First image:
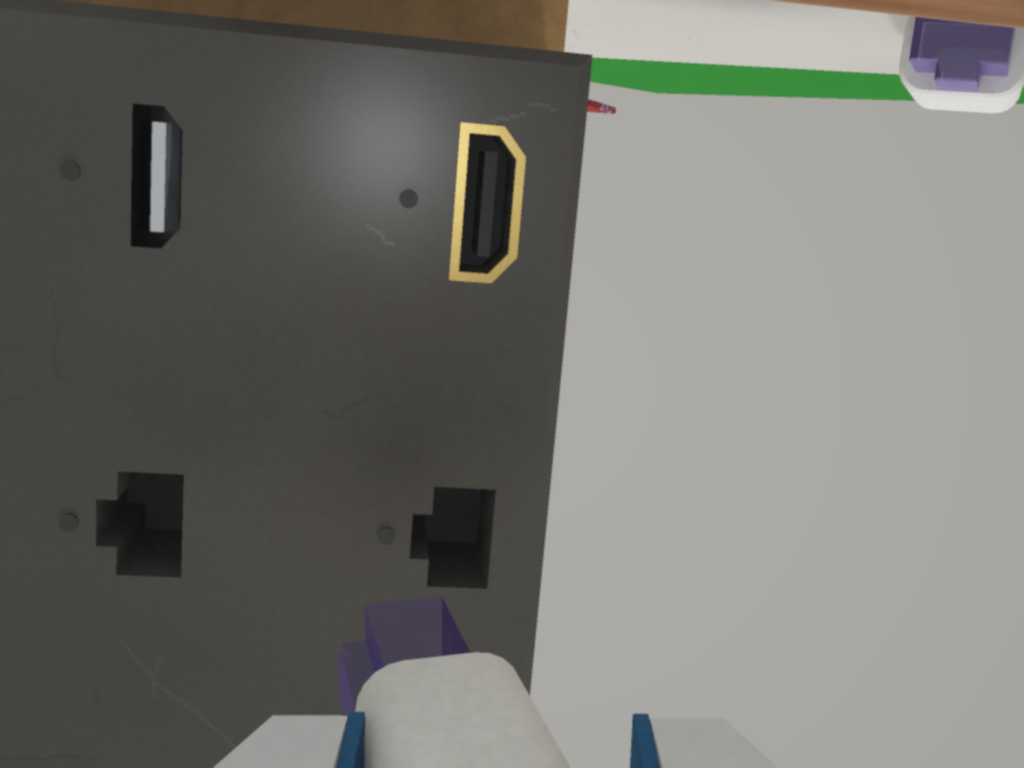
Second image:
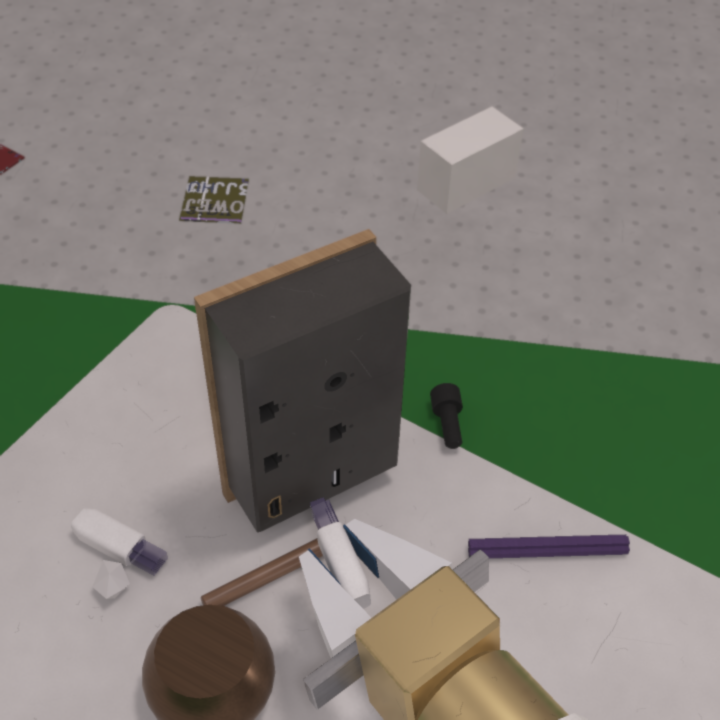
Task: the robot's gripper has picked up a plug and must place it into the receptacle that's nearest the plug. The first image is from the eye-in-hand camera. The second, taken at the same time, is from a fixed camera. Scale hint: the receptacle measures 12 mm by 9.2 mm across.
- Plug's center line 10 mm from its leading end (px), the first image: [425, 721]
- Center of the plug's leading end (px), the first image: [403, 662]
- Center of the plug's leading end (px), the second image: [317, 506]
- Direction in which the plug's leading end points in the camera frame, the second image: [-0.38, -0.71, 0.60]
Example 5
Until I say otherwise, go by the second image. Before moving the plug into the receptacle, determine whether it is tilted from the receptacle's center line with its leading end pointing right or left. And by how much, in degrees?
Right, 8 degrees
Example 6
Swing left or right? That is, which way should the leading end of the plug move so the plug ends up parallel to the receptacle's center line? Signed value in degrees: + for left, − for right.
8
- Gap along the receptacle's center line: 31 mm
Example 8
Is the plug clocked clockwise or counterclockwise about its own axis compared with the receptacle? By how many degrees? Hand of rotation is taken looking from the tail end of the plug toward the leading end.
Counterclockwise, 4 degrees
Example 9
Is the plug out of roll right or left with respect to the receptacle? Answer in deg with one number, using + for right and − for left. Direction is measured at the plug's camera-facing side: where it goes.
-4
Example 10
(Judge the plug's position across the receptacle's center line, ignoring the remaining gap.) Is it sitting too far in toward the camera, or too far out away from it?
Too far out away from it
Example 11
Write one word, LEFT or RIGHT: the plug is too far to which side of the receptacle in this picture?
RIGHT
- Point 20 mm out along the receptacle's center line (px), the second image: [291, 494]
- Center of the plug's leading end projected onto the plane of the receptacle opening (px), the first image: [399, 534]
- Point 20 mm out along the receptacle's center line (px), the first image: [475, 611]
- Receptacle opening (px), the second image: [271, 462]
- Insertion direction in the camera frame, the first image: [-0.11, -0.21, 0.97]
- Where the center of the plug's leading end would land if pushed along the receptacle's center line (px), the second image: [284, 456]
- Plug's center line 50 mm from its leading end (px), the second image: [359, 600]
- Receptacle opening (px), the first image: [461, 538]
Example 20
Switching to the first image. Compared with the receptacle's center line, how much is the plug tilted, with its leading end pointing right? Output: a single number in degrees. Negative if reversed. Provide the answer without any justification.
-9
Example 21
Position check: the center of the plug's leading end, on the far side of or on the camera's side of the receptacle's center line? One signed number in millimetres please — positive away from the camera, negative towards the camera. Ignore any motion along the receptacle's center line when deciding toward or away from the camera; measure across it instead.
-1
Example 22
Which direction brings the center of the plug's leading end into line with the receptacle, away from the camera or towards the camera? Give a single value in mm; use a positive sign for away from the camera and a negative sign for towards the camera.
1
